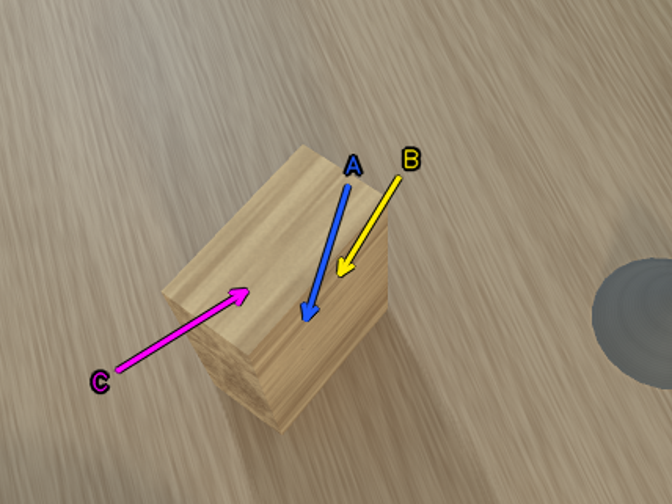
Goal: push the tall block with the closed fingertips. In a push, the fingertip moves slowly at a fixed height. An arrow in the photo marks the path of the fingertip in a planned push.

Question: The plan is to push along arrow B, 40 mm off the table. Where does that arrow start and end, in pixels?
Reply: From (398, 177) to (340, 273)

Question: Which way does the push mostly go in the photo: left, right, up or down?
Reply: down

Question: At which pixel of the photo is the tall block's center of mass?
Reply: (291, 301)

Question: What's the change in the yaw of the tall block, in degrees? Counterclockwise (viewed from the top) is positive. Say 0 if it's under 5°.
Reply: -10
